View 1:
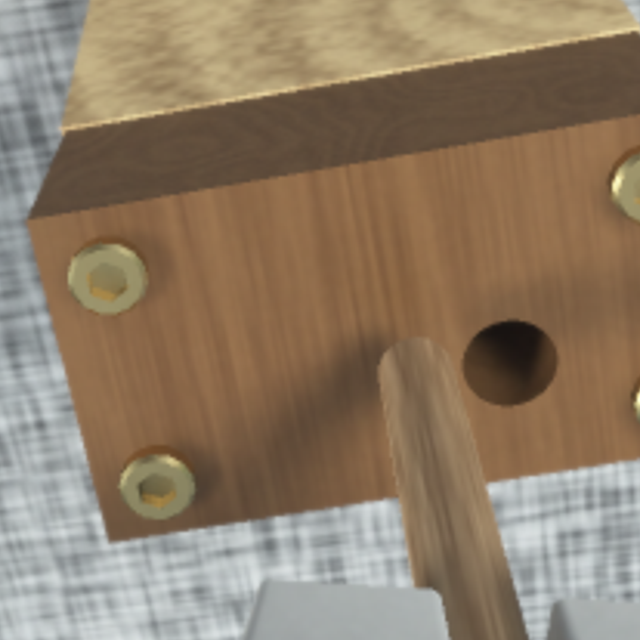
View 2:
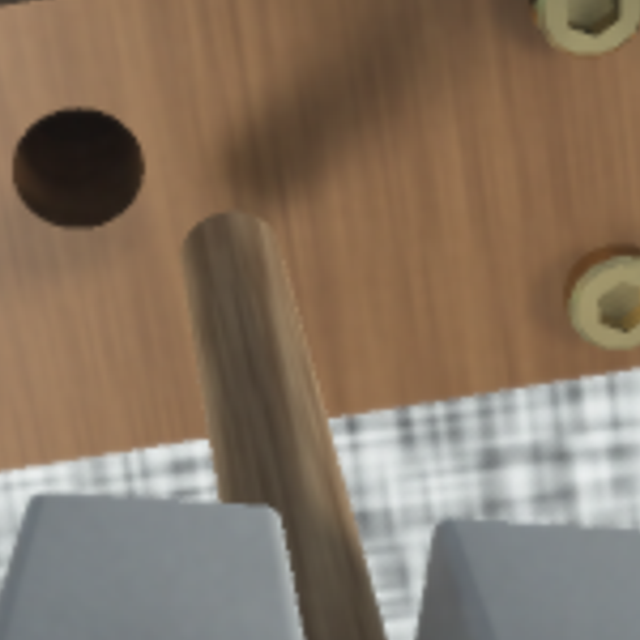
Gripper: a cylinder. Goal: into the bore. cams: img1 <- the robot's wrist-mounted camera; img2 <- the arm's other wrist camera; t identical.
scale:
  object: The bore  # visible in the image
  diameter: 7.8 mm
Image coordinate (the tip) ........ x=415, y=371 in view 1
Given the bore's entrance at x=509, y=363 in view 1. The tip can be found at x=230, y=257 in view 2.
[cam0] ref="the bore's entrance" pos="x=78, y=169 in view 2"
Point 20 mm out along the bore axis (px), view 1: x=559, y=500
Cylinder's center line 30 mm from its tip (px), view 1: x=469, y=615
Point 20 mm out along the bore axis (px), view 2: x=88, y=343
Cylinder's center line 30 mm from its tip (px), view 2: x=307, y=609
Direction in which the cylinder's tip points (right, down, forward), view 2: [-0.01, -0.31, 0.95]
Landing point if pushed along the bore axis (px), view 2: x=220, y=208
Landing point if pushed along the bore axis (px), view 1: x=407, y=335
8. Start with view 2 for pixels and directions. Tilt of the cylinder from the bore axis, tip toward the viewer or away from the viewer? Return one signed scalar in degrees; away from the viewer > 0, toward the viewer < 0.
-1
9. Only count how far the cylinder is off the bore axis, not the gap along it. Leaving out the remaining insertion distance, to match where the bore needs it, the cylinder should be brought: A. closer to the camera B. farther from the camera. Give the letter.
A
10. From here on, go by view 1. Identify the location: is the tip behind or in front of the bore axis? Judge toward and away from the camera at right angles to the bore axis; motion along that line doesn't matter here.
In front
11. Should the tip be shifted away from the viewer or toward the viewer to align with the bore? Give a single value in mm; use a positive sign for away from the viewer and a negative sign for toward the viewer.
4.9
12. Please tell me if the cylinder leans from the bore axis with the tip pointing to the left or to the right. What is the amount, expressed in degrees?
0 degrees
